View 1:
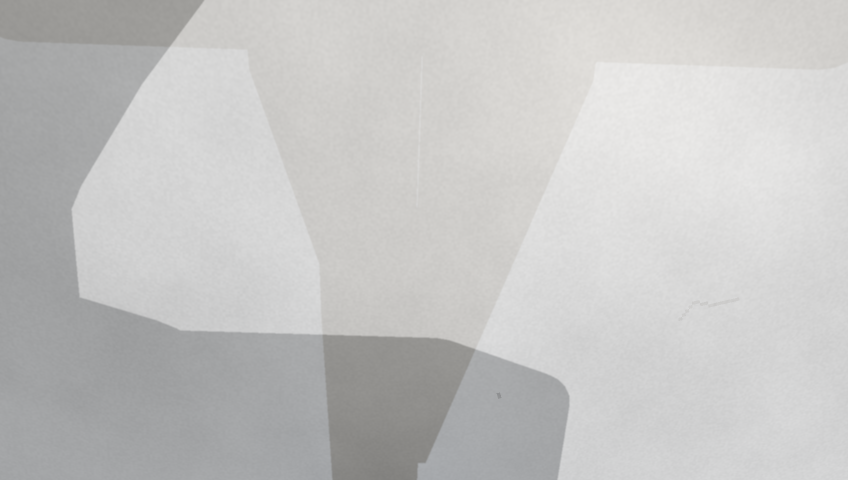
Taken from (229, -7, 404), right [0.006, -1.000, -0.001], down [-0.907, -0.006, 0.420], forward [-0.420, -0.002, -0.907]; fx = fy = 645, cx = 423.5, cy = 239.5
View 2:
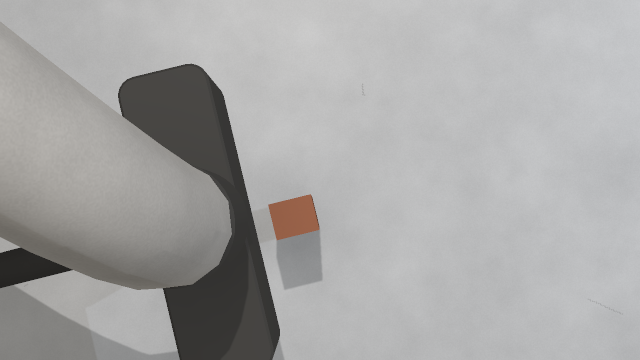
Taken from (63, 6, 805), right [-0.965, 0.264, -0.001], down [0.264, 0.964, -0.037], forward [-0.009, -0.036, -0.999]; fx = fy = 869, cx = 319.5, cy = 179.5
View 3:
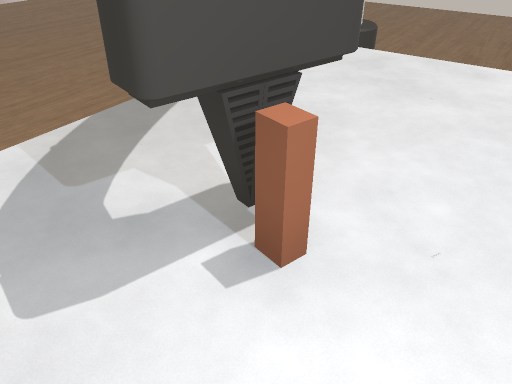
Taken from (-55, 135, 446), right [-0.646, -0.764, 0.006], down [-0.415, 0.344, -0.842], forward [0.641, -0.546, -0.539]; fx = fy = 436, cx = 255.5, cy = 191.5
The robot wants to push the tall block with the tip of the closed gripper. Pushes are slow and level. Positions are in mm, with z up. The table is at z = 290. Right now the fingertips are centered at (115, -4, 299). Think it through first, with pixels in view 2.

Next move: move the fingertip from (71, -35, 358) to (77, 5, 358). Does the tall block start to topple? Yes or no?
Center of mass: (296, 216)
Path: (286, 140) to (294, 218)
The push is 68 mm up, and the edge of the base is 9 mm past the center of mass.
Tipping takes table friction over about 0.1, and most tables have more.
Answer: Yes
